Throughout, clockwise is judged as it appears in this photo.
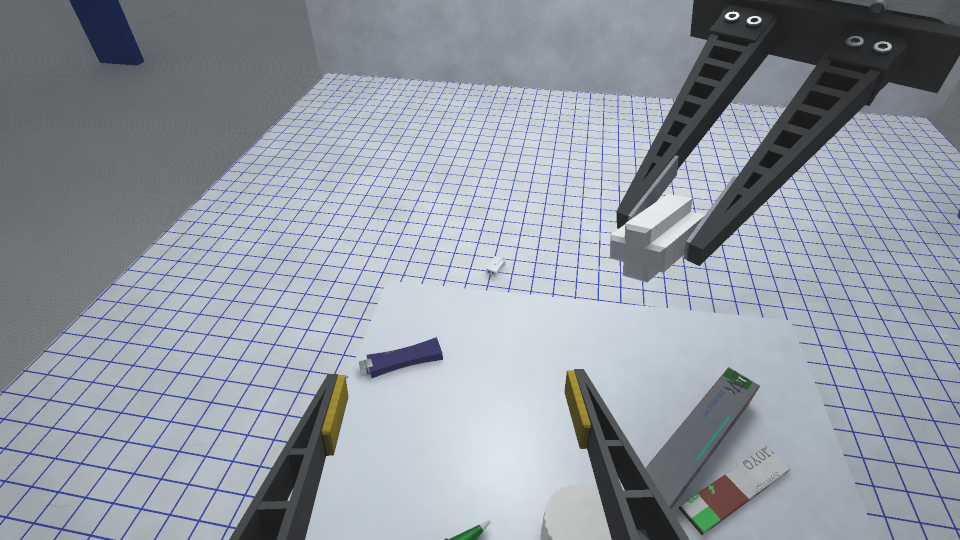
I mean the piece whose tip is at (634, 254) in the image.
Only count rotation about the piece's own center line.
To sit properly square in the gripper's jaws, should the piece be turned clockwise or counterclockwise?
clockwise
